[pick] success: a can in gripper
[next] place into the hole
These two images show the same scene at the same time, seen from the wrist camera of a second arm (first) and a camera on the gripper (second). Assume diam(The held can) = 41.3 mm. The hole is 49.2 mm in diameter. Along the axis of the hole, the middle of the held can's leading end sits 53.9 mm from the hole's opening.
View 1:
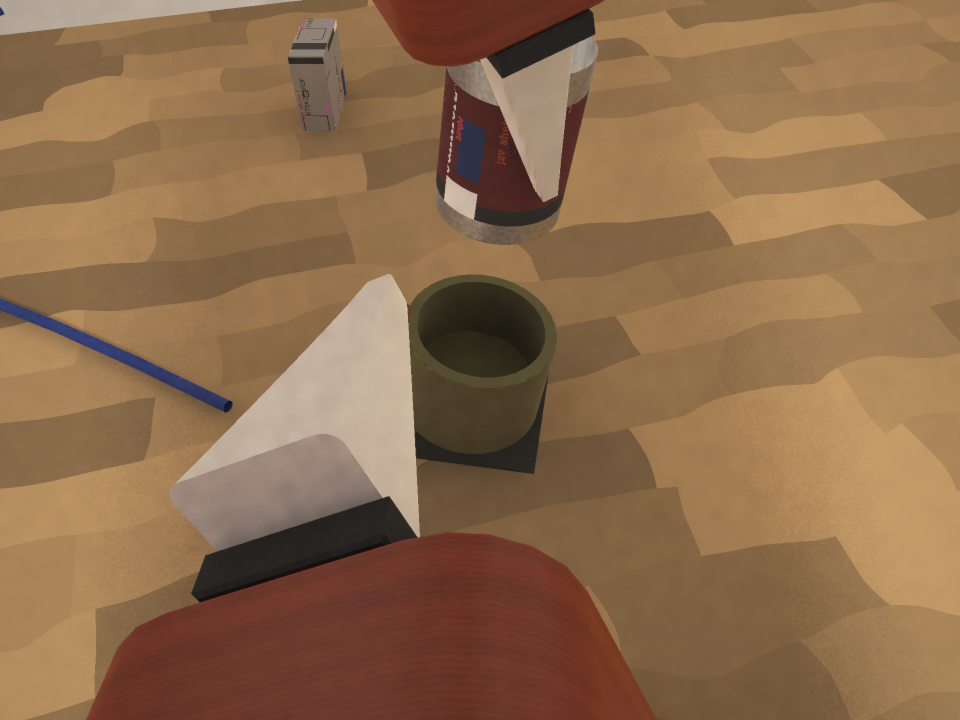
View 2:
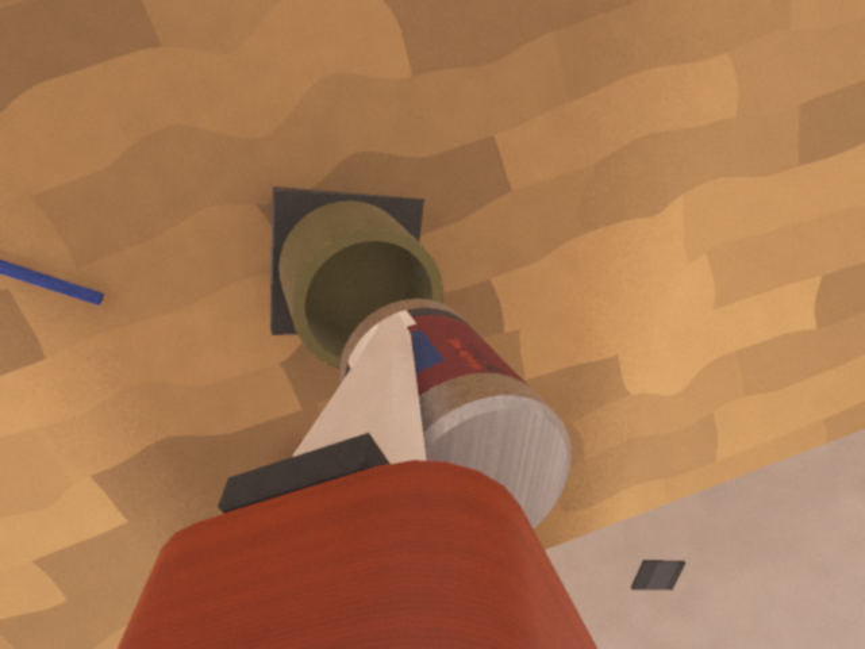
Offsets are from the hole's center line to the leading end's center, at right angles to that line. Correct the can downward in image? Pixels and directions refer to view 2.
Yes
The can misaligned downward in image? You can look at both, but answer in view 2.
No
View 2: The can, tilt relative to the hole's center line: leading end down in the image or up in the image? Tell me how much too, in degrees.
Down, 1.5 deg
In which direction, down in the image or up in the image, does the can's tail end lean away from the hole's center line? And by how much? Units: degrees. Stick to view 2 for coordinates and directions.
Up, 1.5 deg
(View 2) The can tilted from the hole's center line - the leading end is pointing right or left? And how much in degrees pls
Right, 0.2 deg
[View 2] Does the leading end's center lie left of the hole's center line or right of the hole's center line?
Left
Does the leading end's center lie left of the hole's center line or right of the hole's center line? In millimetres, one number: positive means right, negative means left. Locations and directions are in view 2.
-2
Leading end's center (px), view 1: [496, 208]
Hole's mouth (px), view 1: [481, 327]
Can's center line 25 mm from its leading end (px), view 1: [507, 142]
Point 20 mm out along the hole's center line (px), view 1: [488, 289]
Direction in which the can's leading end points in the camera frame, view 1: [-0.12, 0.67, 0.74]
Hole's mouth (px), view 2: [371, 304]
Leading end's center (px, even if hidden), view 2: [407, 362]
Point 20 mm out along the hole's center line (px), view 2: [384, 325]
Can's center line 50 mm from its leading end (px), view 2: [471, 458]
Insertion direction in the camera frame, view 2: [-0.33, -0.41, 0.85]
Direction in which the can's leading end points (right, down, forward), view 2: [-0.33, -0.38, 0.86]
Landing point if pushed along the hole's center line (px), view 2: [365, 295]
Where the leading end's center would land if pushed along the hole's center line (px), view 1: [477, 319]
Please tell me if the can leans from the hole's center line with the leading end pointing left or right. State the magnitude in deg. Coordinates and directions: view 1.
Right, 0.3 deg
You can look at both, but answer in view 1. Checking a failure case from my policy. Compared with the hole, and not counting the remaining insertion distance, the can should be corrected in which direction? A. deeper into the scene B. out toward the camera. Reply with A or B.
B
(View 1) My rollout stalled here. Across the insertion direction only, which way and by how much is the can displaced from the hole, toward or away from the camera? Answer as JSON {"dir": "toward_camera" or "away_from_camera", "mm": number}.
{"dir": "away_from_camera", "mm": 4}
